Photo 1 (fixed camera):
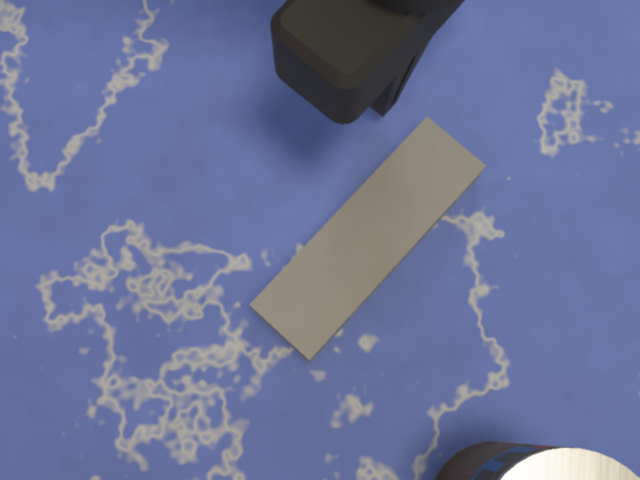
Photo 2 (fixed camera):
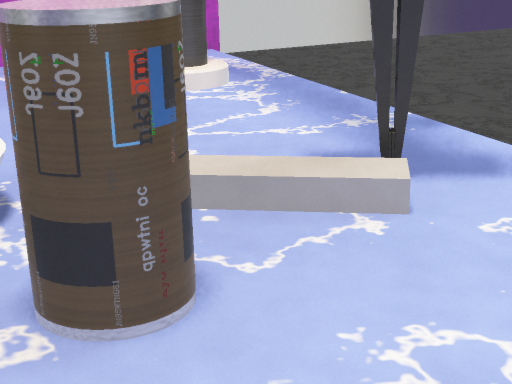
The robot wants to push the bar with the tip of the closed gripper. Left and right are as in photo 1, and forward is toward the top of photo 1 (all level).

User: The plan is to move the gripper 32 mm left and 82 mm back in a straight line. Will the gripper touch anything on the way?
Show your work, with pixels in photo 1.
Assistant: Path of the gripper's tip: (380, 103) to (319, 252)
Height above the table: 13 mm to 13 mm
After 49 mm, a finger hits the bar at (349, 198).
Answer: Yes
